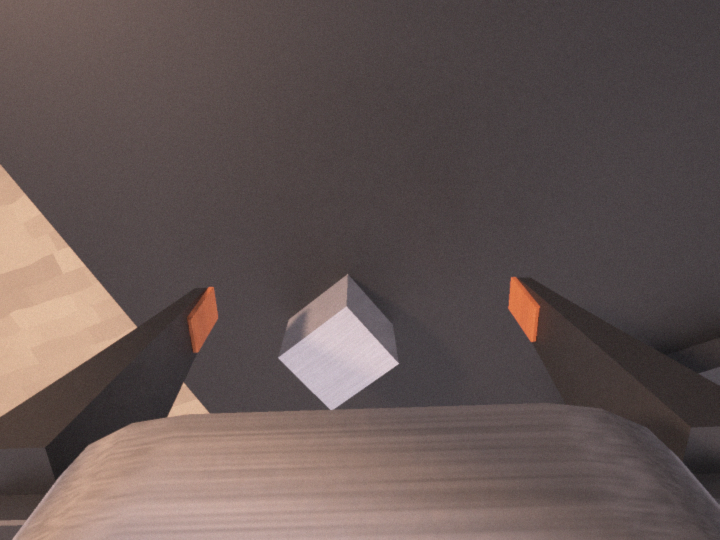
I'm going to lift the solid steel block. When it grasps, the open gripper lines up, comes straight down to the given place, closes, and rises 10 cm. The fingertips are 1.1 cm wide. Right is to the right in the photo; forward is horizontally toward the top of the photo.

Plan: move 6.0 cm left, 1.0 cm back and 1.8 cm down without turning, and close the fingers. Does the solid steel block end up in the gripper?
No.

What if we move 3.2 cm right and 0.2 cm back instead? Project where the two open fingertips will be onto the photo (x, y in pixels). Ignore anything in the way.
[312, 307] and [604, 297]

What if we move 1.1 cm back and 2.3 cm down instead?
[235, 303] and [488, 295]

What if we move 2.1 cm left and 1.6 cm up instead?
[131, 323] and [453, 313]

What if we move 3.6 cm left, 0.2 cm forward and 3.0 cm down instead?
[141, 266] and [393, 258]
